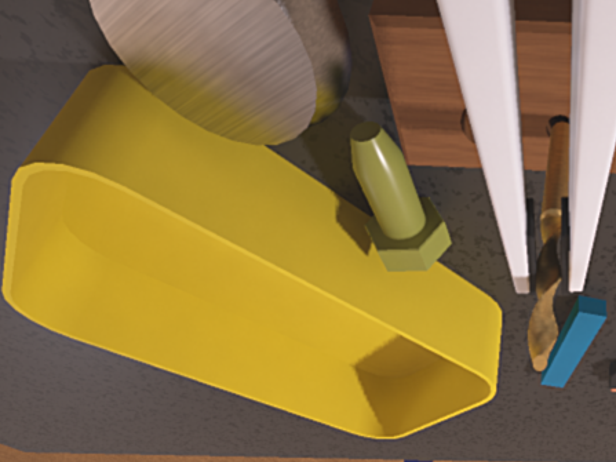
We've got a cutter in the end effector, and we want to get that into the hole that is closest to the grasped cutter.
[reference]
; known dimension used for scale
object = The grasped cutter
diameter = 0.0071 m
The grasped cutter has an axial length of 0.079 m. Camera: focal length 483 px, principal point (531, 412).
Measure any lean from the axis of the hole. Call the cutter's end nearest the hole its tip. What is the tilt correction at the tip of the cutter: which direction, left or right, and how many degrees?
Left, 3°

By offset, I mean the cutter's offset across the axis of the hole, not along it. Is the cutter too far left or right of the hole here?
right

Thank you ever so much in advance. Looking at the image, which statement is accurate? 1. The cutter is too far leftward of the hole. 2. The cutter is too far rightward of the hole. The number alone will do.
2

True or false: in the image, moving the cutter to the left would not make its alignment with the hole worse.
True
